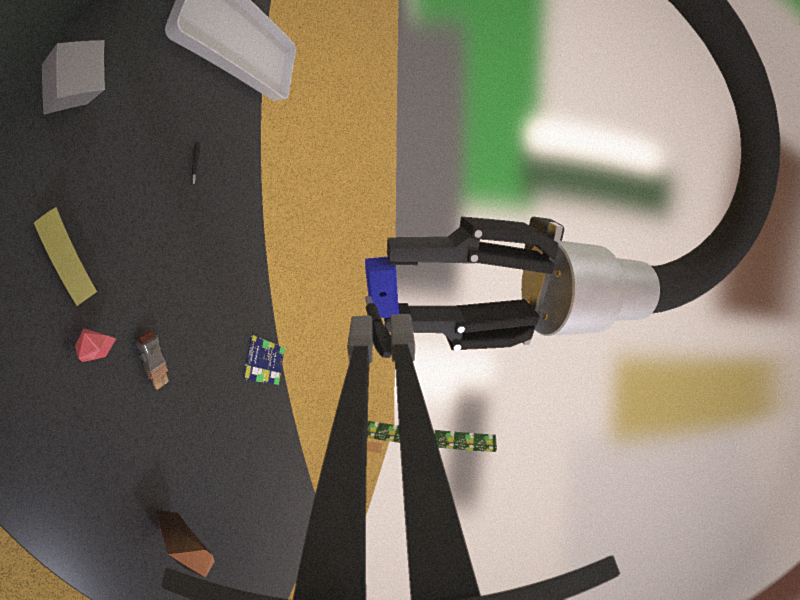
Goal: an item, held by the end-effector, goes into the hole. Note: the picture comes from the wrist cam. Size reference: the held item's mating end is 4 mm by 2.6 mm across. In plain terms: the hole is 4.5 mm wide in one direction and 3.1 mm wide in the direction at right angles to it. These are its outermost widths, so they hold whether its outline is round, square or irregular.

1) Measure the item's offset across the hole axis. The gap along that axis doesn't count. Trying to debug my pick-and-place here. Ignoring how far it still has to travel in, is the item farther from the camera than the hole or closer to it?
Closer

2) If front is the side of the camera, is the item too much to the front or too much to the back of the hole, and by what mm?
Too much to the front, 4 mm.

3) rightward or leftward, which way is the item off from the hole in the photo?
leftward

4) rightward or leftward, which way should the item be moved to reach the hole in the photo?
rightward

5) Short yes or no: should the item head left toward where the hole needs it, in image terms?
No

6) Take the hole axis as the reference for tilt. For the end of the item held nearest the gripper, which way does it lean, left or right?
right

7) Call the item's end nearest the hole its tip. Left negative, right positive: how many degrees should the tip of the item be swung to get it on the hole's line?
8°

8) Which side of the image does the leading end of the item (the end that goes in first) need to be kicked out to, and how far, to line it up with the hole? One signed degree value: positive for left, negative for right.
-8°
